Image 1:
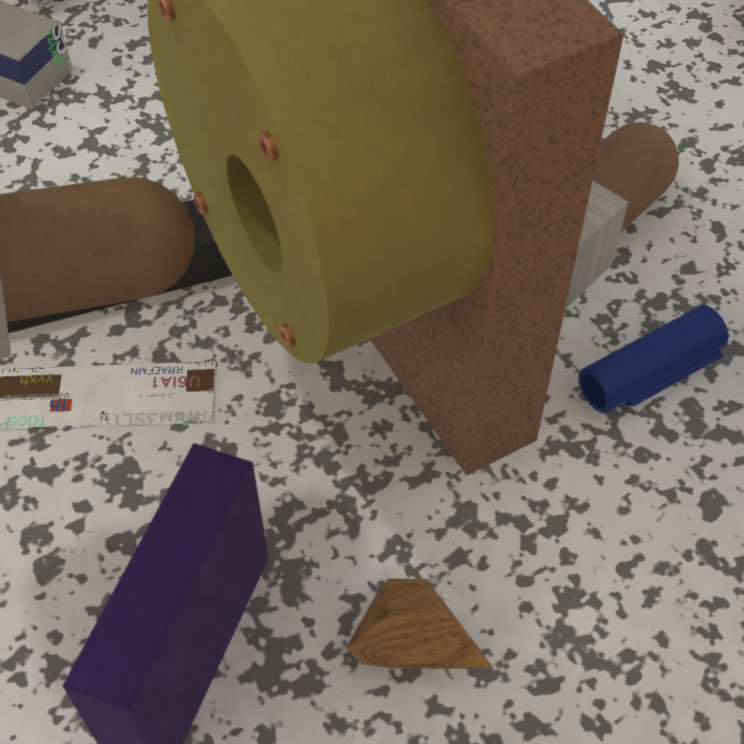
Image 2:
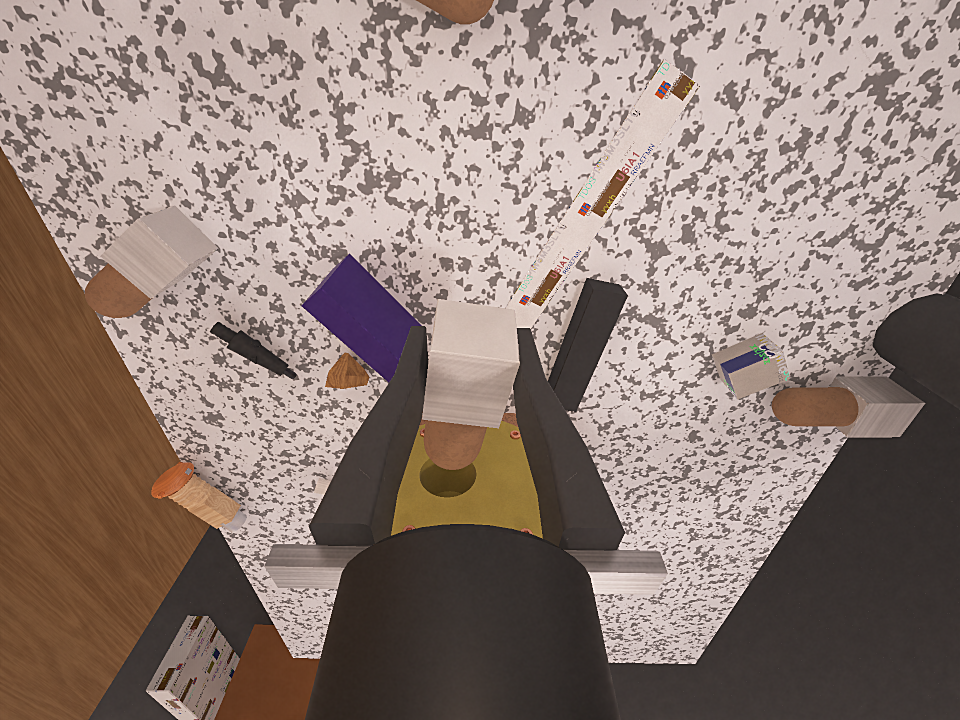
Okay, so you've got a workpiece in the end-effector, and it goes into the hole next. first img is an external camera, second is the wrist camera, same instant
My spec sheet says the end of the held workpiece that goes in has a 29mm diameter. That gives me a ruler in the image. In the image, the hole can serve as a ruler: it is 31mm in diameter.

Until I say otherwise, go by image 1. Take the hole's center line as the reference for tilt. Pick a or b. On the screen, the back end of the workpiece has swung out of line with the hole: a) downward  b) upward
b

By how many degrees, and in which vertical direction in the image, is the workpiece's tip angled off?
12° down

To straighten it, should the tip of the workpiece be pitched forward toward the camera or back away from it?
The tip should be pitched forward toward the camera.

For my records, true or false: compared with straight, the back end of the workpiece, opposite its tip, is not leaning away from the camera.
True

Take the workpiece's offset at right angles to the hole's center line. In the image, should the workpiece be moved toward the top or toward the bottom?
Bottom

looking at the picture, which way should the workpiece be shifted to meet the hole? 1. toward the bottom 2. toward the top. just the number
1
